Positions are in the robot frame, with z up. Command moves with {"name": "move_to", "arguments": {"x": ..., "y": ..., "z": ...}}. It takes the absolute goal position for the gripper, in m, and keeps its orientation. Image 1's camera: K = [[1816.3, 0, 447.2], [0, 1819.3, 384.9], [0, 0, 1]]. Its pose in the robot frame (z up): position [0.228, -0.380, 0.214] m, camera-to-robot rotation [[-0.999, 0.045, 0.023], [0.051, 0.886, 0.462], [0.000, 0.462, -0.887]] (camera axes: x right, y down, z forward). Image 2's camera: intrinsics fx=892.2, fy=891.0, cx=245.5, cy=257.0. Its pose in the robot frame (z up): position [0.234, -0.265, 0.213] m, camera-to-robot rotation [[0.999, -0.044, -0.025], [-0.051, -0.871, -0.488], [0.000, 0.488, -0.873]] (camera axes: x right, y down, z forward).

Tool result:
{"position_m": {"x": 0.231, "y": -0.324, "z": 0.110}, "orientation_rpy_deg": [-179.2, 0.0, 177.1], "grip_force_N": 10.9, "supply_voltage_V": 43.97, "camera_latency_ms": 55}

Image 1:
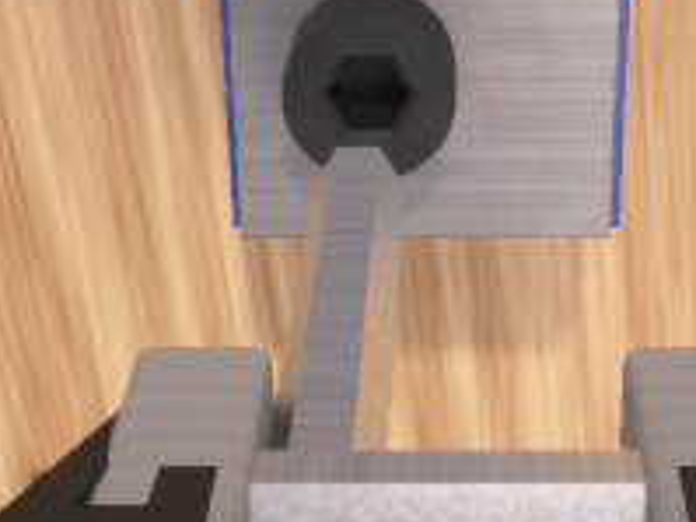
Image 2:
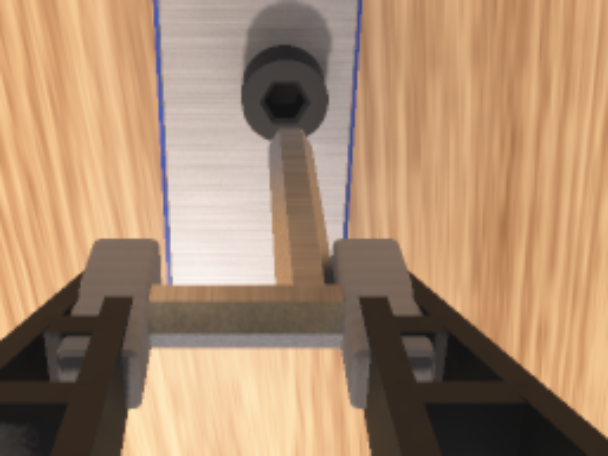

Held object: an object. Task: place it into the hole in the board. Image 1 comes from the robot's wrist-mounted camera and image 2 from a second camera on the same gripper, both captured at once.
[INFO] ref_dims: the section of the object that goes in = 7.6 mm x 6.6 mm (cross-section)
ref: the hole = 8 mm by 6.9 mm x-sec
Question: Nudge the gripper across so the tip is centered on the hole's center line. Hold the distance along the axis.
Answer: {"name": "move_to", "arguments": {"x": 0.231, "y": -0.324, "z": 0.110}}

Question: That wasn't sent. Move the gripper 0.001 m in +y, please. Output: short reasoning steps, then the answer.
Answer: Now at {"x": 0.231, "y": -0.324, "z": 0.110}
Move by {"x": 0.000, "y": 0.001, "z": 0.000}
x: 0.231 + 0.000 = 0.231
y: -0.324 + 0.001 = -0.323
z: 0.110 + 0.000 = 0.110
=> {"name": "move_to", "arguments": {"x": 0.231, "y": -0.323, "z": 0.110}}
